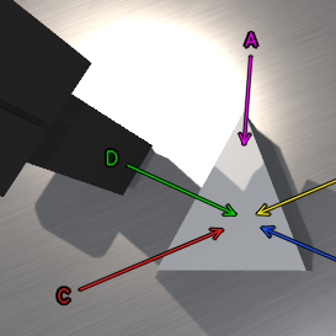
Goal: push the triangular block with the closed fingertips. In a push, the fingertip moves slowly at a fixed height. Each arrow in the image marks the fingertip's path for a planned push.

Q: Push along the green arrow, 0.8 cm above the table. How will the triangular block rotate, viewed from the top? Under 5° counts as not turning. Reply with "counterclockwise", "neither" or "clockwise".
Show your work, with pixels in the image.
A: The push goes from (127, 165) to (234, 214).
In the image, it goes mostly right.
The center of mass is at (243, 217).
The push's line passes through the center of mass.
Pushing right, through the center of mass, slides it with almost no turn.
Answer: neither
